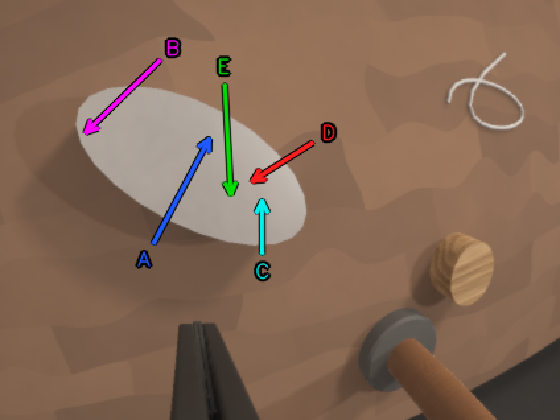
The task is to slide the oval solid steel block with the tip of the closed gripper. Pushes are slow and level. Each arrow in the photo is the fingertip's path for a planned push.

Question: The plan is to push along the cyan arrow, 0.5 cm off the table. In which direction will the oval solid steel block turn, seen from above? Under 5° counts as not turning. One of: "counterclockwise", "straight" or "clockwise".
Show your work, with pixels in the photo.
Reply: The push goes from (262, 253) to (262, 201).
In the photo, it goes mostly up.
The center of mass is at (193, 164).
The push's line passes right of the center of mass.
Pushing up, right of the center of mass, turns it counterclockwise.
Answer: counterclockwise
